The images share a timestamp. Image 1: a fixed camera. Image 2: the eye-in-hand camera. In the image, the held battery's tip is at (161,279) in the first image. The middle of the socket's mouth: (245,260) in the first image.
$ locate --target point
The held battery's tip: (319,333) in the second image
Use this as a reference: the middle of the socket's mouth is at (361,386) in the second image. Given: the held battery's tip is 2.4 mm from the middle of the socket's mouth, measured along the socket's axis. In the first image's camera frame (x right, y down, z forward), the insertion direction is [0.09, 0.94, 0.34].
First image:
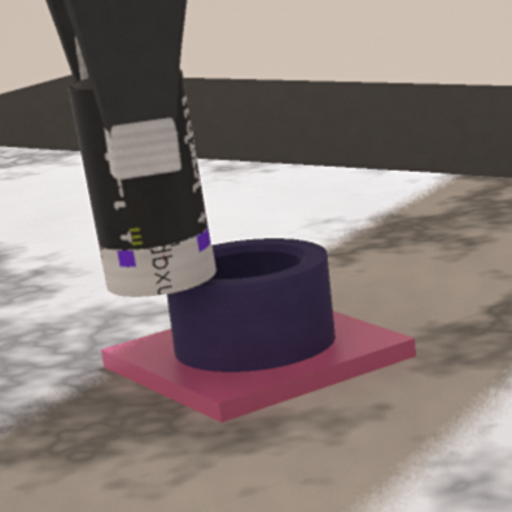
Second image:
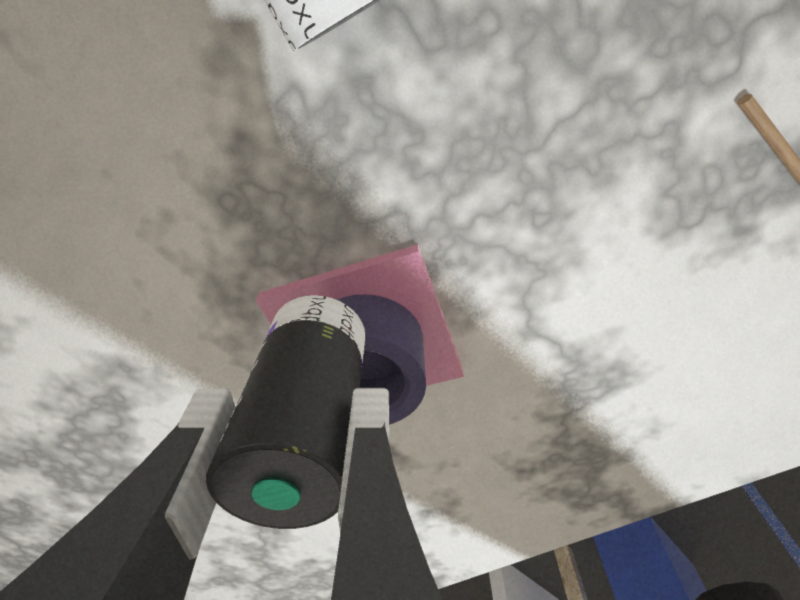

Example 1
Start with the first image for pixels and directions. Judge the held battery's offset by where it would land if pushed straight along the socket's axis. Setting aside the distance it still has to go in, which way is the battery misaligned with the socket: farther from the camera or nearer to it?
Nearer
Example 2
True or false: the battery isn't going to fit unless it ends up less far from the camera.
False
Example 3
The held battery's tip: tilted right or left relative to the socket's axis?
Right
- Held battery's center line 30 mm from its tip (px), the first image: (144,182)
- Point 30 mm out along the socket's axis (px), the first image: (234,166)
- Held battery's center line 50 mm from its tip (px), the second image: (287,451)
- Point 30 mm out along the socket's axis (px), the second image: (355,451)
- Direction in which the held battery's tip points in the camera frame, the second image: [0.00, -0.52, 0.85]
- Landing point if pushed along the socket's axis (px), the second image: (320,329)
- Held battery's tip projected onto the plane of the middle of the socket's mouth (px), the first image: (162,287)
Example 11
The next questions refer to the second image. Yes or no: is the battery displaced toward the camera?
Yes
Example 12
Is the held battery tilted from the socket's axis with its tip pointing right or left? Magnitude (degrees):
0°
